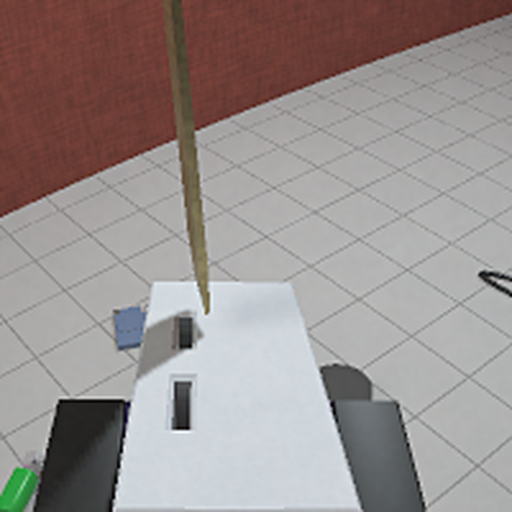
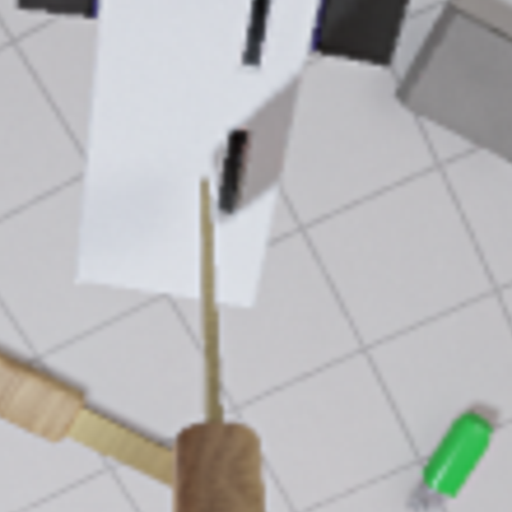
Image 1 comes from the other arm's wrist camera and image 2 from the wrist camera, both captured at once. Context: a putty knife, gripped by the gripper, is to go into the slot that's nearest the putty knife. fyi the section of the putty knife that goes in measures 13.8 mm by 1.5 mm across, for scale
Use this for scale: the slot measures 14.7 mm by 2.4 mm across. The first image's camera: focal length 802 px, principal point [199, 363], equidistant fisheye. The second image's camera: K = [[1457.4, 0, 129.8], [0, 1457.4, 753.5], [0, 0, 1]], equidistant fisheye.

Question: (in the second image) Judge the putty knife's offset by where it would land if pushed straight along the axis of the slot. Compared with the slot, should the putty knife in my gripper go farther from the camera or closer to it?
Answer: It should go closer to the camera.
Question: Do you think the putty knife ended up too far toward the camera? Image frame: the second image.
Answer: No
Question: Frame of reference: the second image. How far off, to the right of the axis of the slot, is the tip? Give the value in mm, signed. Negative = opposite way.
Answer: -2.7
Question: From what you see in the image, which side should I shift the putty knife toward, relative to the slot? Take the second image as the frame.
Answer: The right
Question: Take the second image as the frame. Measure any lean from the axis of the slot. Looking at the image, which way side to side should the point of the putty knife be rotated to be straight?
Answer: Right
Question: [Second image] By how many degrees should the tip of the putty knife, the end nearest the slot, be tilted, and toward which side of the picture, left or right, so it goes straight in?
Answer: 6° to the right
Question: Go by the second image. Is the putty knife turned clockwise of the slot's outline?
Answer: No.
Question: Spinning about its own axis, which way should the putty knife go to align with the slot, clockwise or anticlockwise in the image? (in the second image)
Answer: It should go clockwise.
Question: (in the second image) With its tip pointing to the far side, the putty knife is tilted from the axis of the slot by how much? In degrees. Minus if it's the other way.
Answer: 11
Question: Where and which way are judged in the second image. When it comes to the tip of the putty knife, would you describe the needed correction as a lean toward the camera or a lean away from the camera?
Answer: Toward
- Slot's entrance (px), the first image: [185, 329]
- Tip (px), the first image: [202, 293]
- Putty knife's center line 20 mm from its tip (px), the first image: [190, 180]
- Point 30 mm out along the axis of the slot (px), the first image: [185, 142]
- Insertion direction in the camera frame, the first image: [0.00, 0.91, 0.41]
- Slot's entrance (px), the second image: [230, 174]
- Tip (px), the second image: [204, 216]
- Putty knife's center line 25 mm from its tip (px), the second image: [208, 314]
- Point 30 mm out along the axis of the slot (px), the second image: [209, 322]
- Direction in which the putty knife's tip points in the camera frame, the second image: [0.02, -0.76, 0.65]
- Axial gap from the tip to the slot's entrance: 4.5 mm
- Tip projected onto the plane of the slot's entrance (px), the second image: [207, 196]
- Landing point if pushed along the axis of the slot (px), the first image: [201, 319]
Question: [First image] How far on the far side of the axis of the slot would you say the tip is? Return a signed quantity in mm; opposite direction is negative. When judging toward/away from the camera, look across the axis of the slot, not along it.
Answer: 4.4
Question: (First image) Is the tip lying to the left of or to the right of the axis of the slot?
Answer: Right
